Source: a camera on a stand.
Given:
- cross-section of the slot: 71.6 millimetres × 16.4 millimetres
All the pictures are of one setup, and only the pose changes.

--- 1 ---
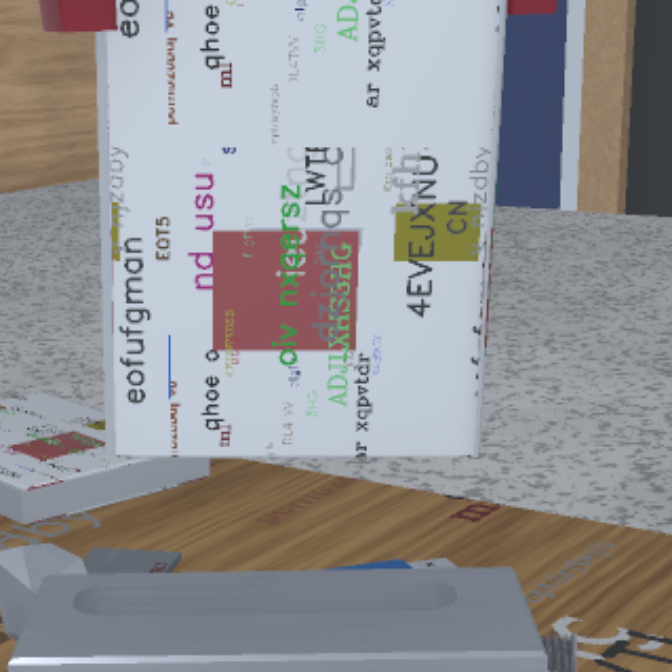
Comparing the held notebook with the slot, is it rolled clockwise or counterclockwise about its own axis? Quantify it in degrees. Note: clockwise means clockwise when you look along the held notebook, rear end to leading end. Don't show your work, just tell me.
Counterclockwise, 3°
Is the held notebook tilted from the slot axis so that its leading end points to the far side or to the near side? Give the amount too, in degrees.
0°
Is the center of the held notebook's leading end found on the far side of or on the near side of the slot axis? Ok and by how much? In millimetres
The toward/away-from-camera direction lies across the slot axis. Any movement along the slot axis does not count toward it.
Near side, 2.2 mm
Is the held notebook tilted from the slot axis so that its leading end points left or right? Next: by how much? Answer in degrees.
Left, 2°
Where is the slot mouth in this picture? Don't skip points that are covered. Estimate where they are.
(263, 596)

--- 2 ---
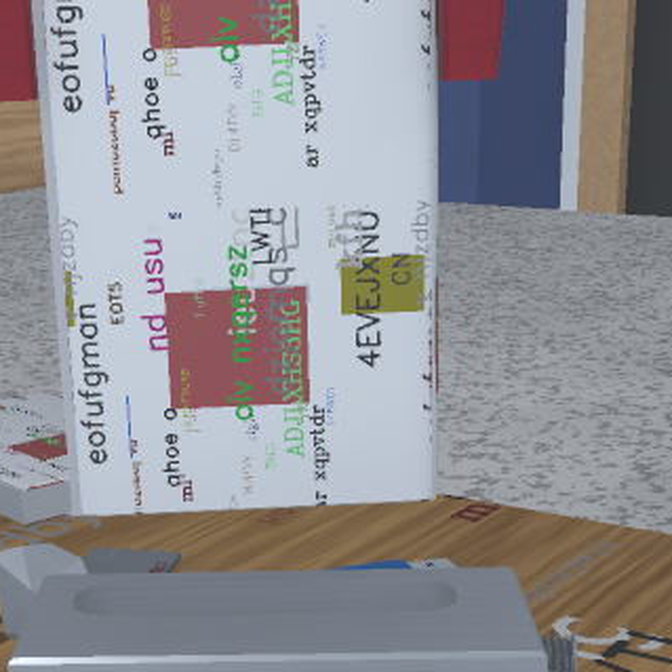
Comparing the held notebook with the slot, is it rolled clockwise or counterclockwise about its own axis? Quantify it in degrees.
Counterclockwise, 3°
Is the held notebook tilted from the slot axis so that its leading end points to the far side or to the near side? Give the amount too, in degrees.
Near side, 1°
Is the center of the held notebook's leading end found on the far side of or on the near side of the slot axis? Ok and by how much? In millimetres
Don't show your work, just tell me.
Far side, 0.7 mm
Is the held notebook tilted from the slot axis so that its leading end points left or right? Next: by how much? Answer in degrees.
Right, 1°
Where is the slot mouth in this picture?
(263, 596)

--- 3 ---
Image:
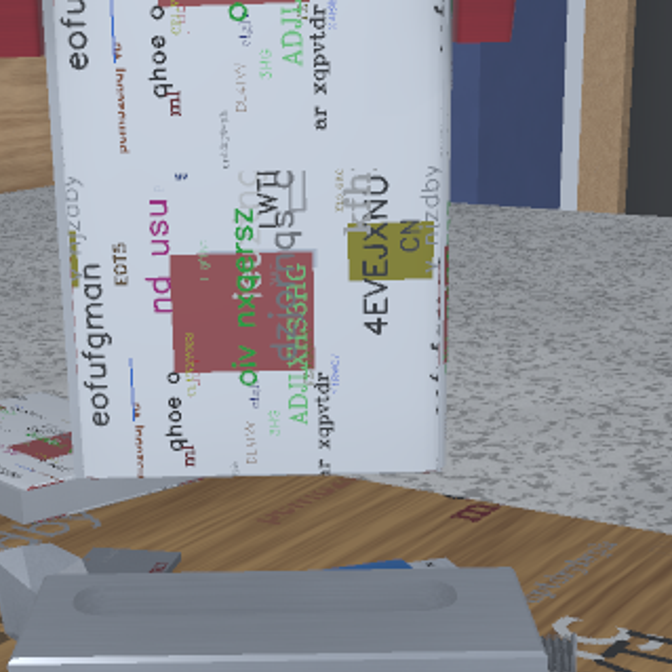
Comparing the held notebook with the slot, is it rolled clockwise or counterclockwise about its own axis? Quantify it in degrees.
0°
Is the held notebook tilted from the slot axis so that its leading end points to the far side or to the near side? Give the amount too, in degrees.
0°
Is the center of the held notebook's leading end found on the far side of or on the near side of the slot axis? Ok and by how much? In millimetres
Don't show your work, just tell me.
0.0 mm
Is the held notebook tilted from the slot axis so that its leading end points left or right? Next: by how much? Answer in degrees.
0°
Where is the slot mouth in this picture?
(263, 596)

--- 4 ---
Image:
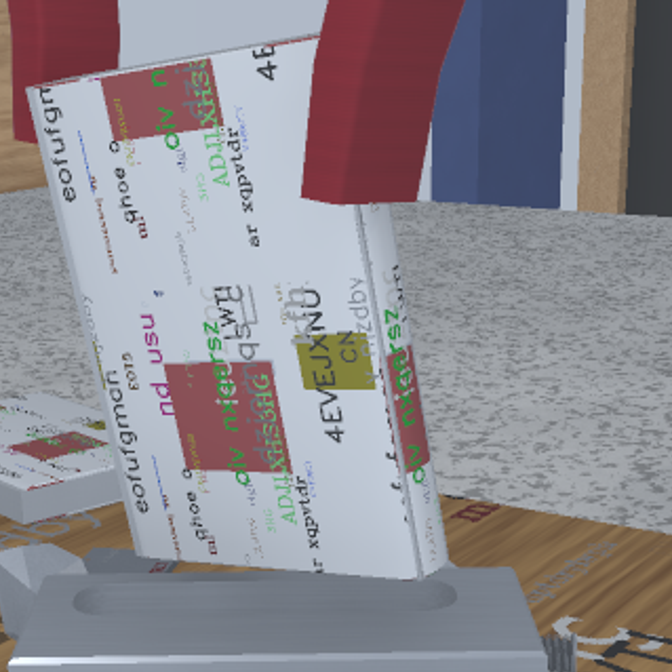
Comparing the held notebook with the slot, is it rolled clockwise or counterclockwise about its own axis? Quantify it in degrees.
Clockwise, 35°
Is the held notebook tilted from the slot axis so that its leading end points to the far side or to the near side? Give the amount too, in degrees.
0°
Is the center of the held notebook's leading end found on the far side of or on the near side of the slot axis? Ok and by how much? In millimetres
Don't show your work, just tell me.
Far side, 1.9 mm
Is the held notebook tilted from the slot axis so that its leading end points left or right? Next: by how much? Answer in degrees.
Right, 10°
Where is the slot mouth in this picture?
(263, 596)

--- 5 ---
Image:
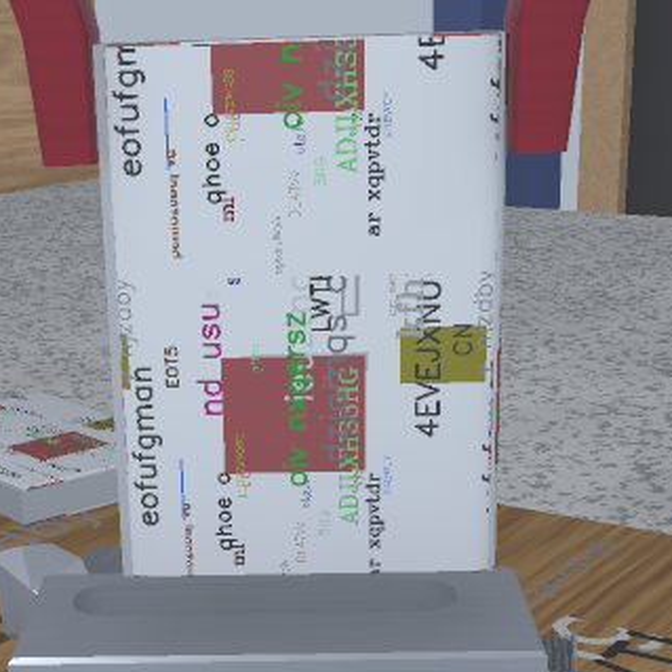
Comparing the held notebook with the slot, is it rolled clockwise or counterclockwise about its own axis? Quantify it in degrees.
0°
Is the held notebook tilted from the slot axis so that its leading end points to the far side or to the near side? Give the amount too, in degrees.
0°
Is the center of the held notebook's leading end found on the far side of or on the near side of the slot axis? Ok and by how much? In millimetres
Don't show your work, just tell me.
Near side, 6.1 mm
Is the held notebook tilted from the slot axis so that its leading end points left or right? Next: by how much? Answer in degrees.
0°
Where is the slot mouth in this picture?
(263, 596)
